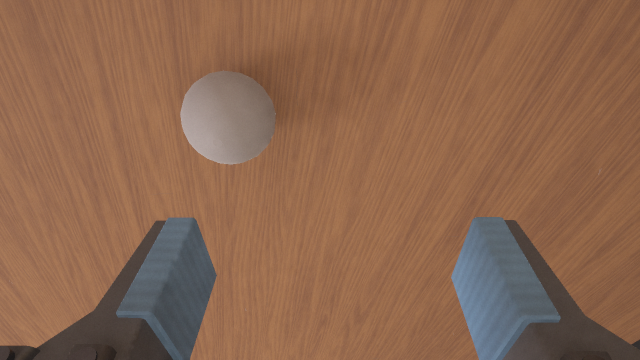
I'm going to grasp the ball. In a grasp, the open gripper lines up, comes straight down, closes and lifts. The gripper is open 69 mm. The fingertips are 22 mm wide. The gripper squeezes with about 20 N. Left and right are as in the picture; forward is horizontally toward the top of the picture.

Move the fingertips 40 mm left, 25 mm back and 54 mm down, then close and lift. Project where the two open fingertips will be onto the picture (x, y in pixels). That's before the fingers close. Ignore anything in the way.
[168, 189] and [319, 188]

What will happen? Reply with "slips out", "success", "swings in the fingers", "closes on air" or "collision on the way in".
closes on air

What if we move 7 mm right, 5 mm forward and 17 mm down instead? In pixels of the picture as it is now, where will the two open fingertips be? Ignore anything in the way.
[241, 196] and [468, 195]

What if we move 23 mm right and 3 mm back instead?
[290, 257] and [540, 258]

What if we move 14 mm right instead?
[259, 249] and [513, 250]
